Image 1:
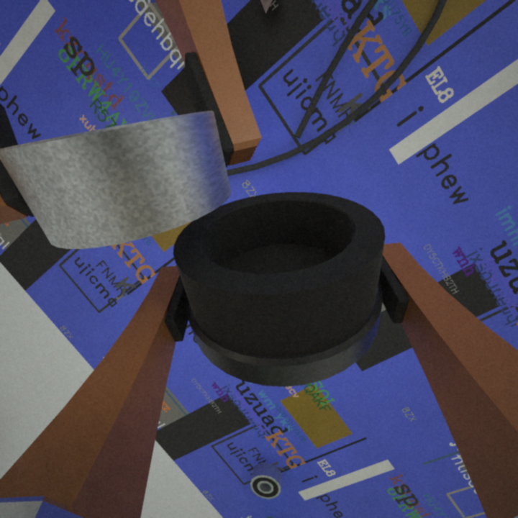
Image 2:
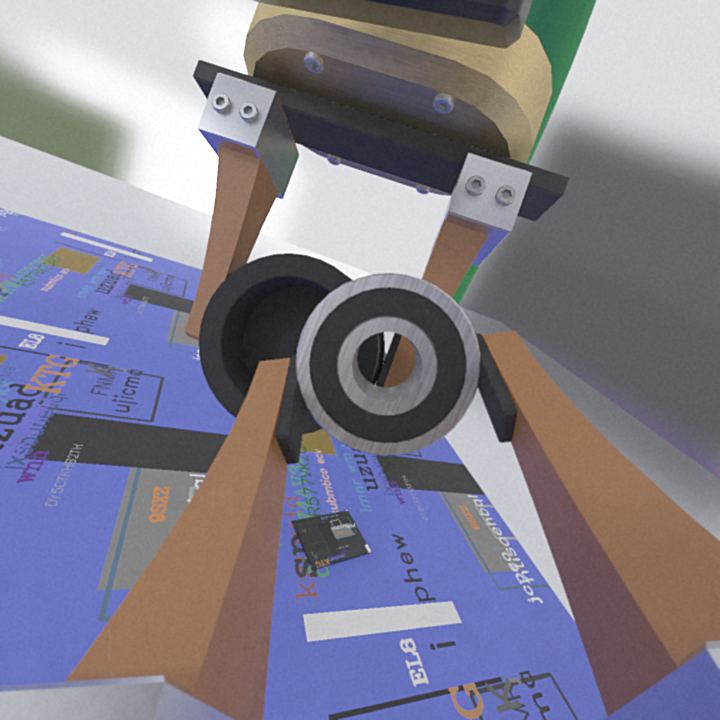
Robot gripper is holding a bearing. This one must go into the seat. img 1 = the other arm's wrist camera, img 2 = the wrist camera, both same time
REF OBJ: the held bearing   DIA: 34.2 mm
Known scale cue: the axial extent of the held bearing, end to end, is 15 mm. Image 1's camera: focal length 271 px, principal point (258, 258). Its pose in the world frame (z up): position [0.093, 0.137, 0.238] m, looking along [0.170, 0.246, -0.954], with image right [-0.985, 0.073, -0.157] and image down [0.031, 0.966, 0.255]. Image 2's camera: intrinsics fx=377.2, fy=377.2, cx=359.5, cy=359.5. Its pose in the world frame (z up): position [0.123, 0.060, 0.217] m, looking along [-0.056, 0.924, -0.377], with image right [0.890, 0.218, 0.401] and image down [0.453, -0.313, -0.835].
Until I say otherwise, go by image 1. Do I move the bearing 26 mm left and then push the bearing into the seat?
No. That move goes the wrong way. Swing the bearing's tail end 4° closer to the camera, pivoting on its leading end. Shift the bearing 26 mm right. Then guide it straight in.
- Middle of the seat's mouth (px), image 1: (274, 227)
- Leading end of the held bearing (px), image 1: (147, 208)
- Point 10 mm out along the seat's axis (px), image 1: (270, 185)
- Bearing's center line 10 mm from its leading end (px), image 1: (127, 156)
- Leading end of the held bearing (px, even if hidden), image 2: (386, 358)
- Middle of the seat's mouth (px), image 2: (286, 345)
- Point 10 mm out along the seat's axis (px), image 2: (274, 344)
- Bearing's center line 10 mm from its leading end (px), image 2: (386, 364)
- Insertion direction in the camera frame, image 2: [0.08, -0.03, 1.00]
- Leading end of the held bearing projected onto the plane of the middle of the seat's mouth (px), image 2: (386, 357)
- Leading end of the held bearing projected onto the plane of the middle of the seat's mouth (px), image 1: (162, 251)
